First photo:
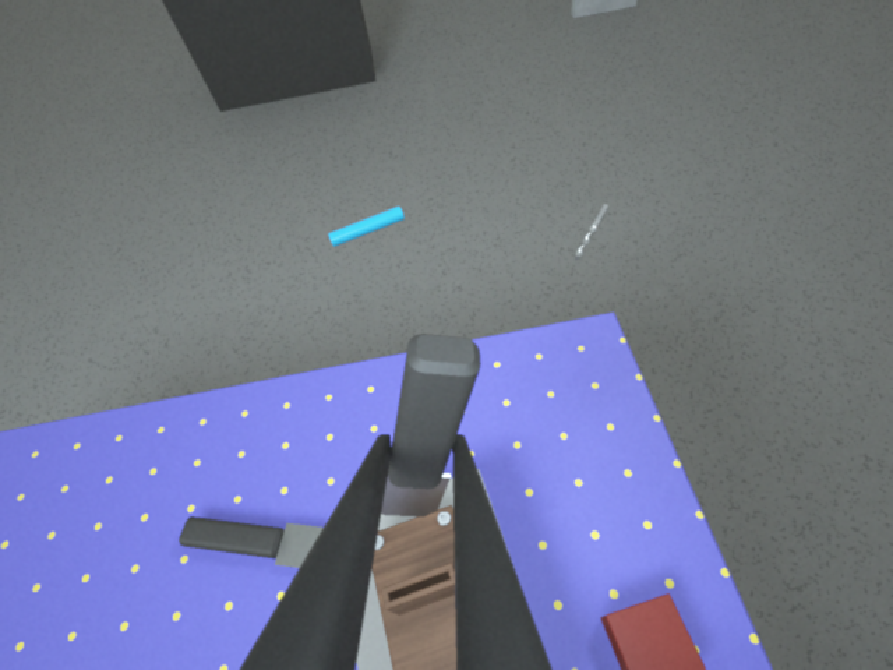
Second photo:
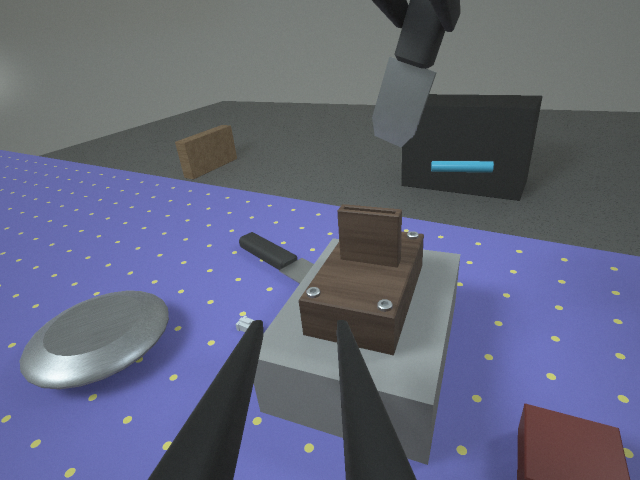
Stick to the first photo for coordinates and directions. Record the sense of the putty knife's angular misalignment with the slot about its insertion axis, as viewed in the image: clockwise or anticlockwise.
clockwise

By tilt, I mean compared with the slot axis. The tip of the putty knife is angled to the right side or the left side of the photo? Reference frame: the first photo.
It is angled to the left side.

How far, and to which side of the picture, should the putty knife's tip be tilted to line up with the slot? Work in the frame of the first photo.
15° to the right

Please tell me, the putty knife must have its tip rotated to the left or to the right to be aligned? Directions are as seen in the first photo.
To the right.

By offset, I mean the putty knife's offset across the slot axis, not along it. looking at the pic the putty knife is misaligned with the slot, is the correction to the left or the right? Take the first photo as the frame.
to the right

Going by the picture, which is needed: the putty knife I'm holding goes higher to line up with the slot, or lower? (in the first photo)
lower

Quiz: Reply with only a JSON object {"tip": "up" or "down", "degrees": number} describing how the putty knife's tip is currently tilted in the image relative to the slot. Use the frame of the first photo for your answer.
{"tip": "down", "degrees": 8}

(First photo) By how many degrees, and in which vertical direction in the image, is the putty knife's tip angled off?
8° down
